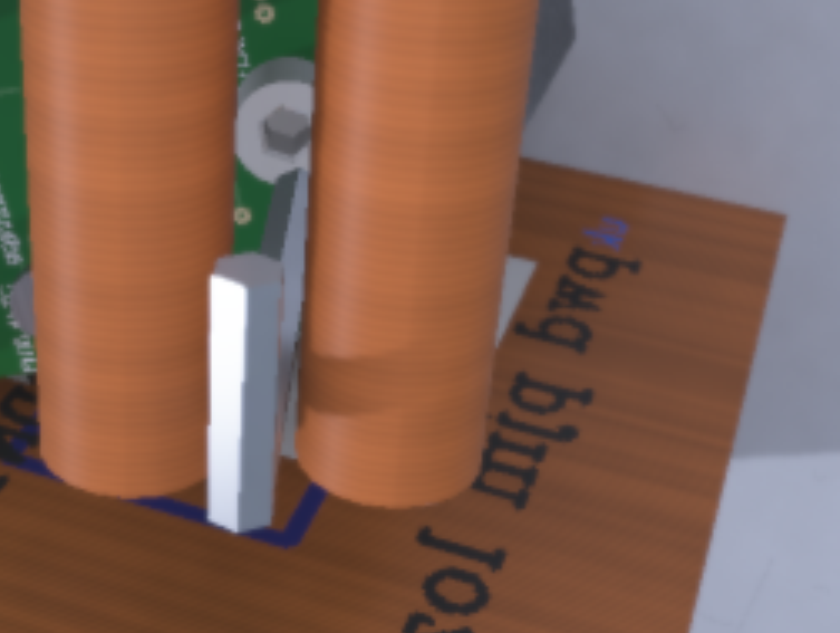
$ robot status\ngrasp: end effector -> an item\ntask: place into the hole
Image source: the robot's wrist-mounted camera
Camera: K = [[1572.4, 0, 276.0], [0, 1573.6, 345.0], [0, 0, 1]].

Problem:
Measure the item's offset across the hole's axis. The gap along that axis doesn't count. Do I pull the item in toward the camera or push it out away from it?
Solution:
Push it out away from the camera, 2 mm.

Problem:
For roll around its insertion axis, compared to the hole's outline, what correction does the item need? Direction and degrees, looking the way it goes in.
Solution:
Counterclockwise 13°

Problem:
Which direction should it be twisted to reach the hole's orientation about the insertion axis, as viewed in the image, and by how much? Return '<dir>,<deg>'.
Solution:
counterclockwise,13

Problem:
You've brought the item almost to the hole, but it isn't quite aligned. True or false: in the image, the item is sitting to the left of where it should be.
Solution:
False

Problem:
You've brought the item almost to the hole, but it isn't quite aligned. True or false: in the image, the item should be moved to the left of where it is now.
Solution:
True

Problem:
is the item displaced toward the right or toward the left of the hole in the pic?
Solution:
toward the right

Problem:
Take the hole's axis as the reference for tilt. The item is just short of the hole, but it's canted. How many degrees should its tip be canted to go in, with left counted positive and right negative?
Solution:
+5°

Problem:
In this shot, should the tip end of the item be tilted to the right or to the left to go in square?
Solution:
It should be tilted to the left.
